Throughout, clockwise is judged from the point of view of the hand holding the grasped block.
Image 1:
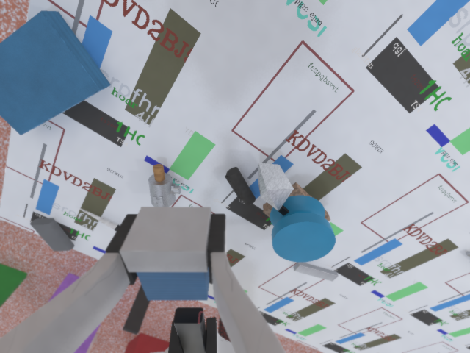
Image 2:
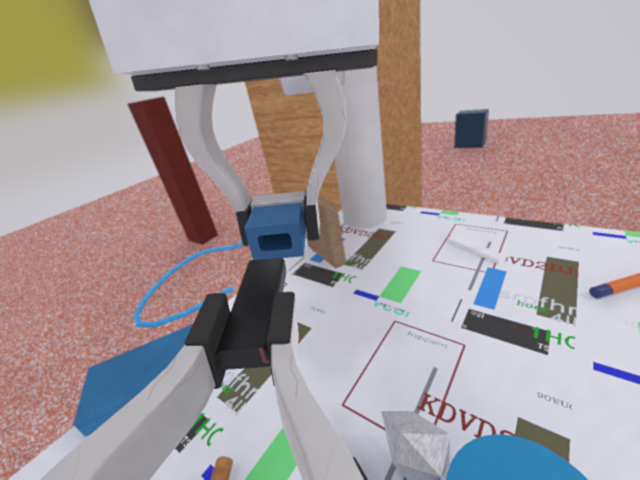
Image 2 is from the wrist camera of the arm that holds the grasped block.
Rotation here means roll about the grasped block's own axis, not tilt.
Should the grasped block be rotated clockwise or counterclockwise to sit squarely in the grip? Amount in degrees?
5° clockwise
